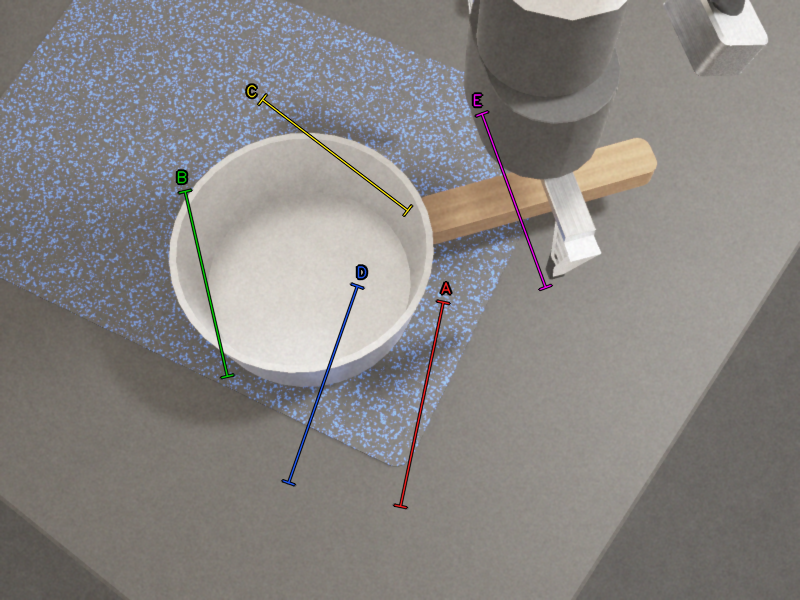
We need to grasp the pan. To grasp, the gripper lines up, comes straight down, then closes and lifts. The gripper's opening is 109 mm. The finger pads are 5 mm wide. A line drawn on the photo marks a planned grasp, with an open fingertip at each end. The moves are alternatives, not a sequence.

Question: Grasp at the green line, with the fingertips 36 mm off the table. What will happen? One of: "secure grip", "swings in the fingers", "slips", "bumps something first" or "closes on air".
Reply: slips

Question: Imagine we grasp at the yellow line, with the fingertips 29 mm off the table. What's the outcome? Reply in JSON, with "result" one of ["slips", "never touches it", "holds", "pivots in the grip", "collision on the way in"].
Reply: {"result": "collision on the way in"}
